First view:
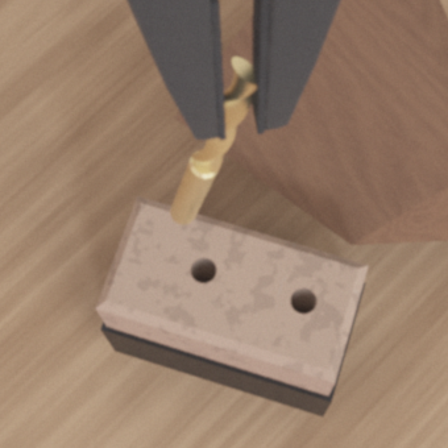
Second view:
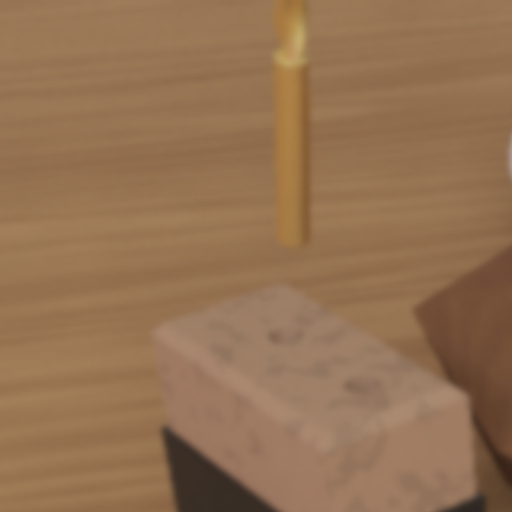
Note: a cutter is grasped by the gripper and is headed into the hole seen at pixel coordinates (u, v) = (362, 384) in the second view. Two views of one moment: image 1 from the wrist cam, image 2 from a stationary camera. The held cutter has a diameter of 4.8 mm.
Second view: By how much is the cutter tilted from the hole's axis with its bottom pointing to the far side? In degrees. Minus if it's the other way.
+9

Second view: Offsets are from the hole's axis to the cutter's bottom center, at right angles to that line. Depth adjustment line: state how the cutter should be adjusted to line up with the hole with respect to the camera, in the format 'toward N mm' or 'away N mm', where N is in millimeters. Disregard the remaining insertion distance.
toward 25 mm

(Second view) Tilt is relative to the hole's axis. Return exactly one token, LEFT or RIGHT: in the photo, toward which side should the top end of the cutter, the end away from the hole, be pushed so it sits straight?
LEFT

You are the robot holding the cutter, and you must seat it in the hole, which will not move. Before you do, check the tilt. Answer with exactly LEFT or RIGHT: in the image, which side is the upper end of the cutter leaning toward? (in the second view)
RIGHT

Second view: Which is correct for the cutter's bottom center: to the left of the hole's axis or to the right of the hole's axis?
left

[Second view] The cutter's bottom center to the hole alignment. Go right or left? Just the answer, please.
right

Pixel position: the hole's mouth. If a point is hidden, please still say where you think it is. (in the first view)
[303, 301]

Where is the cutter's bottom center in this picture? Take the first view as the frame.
[182, 212]

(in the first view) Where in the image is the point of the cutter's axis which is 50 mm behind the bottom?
[227, 112]

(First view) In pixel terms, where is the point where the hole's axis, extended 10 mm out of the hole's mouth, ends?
[306, 287]

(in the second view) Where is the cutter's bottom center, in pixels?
[294, 241]

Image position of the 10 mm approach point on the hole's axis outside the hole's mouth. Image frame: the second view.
[354, 318]

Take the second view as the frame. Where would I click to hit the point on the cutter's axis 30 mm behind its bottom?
[291, 44]

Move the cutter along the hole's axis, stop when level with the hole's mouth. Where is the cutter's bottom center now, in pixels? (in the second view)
[303, 309]

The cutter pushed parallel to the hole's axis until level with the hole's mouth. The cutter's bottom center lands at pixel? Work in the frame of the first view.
[186, 230]
